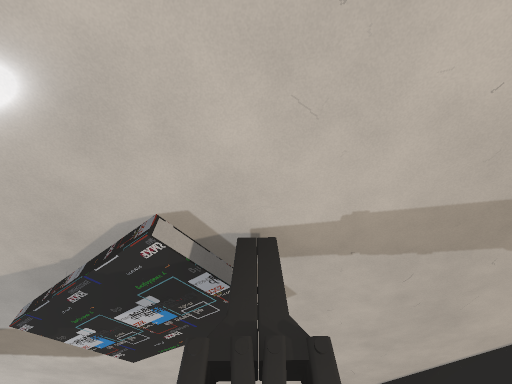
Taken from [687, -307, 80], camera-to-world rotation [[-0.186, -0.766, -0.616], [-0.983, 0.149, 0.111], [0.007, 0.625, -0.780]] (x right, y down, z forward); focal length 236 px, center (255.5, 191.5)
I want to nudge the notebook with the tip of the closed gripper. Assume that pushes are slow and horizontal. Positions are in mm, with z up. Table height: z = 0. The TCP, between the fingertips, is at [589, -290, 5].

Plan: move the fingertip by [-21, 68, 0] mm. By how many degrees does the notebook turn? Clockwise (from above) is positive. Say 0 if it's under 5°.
-8
